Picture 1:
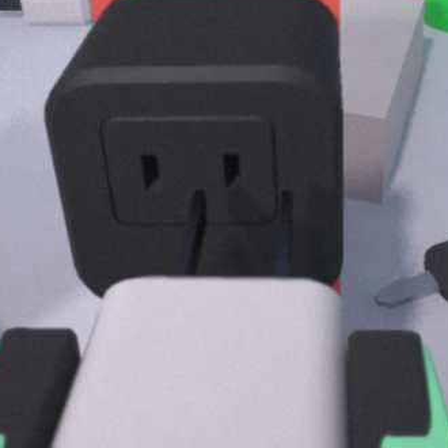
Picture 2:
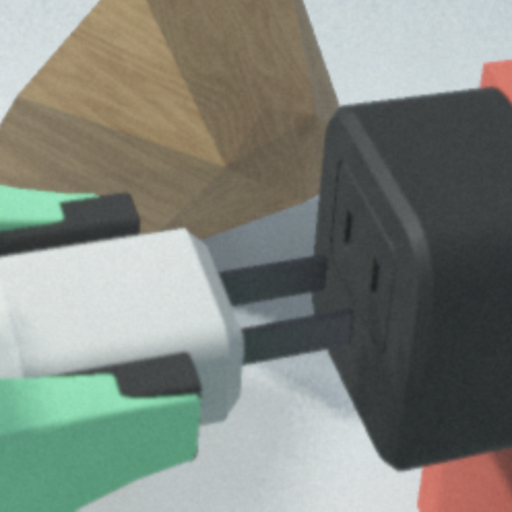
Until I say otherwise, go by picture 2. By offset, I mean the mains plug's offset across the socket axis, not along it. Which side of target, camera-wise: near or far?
Near.

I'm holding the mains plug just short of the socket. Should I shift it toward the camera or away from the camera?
I should shift it away from the camera.

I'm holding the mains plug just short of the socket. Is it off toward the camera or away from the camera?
It's off toward the camera.

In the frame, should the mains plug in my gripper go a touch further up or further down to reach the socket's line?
up
